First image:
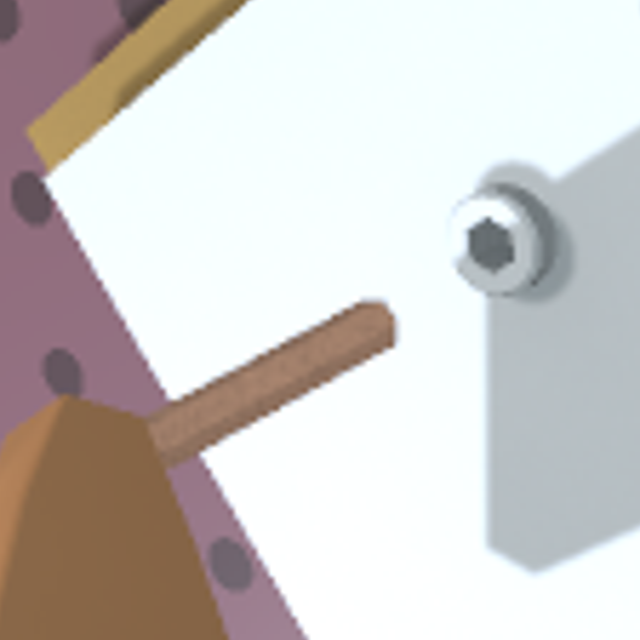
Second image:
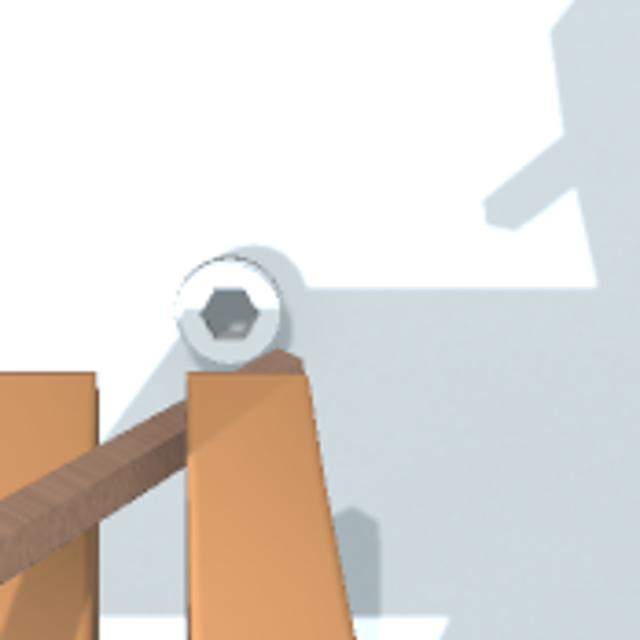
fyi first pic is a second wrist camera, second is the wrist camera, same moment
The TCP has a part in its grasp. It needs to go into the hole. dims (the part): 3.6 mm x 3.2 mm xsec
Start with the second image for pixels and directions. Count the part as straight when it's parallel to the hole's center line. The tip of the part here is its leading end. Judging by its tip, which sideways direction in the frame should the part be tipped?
Left
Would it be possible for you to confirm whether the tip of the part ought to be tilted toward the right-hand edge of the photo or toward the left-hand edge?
It ought to be tilted toward the left-hand edge.
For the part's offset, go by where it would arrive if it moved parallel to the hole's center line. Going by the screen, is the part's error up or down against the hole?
The error is down on the screen.
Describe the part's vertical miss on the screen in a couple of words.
Too far down
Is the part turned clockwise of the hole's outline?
Yes.
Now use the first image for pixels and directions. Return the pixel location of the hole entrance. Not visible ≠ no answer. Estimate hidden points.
(489, 246)
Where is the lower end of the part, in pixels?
(383, 320)
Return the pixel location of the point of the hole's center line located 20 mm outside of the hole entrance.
(319, 330)
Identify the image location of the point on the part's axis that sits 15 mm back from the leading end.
(197, 420)
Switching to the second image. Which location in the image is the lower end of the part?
(281, 375)
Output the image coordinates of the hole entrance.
(230, 315)
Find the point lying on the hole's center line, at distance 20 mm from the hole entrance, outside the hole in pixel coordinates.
(242, 359)
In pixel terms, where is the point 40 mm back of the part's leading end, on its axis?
(60, 506)
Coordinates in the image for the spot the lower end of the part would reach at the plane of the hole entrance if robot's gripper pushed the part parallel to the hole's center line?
(267, 335)
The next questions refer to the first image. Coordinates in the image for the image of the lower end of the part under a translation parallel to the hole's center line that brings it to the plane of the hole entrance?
(526, 247)
